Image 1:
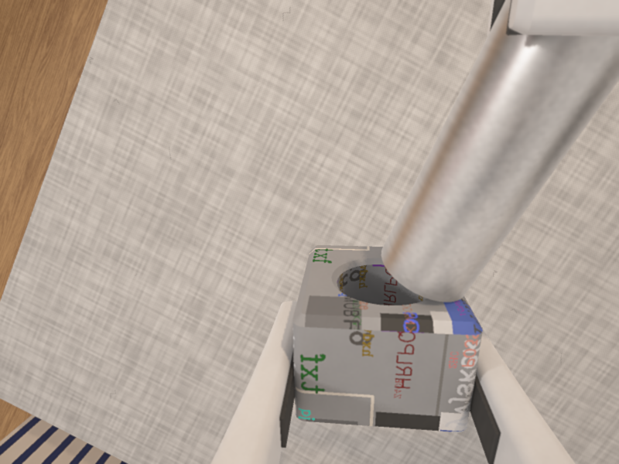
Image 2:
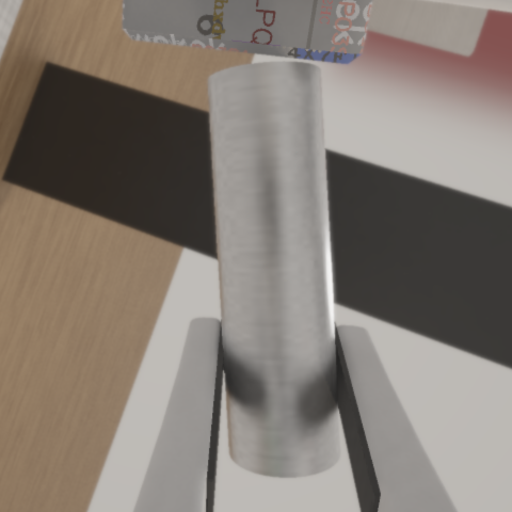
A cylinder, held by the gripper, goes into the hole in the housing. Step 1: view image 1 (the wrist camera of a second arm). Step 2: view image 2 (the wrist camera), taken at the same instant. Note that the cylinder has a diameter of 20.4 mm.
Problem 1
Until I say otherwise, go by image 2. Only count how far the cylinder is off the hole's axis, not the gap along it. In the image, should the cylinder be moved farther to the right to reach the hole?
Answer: No
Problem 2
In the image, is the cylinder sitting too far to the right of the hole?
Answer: Yes
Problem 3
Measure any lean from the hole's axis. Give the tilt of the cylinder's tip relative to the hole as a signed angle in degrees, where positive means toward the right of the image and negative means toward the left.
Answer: -11°
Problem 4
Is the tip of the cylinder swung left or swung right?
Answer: It's swung left.
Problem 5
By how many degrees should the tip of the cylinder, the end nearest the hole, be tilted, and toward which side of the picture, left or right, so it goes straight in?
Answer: 11° to the right
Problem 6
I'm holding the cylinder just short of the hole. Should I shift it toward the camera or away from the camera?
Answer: I should shift it away from the camera.
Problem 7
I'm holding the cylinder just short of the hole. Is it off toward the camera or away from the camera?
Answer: It's off toward the camera.
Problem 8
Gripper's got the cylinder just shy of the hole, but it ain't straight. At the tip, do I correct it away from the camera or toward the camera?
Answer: Toward
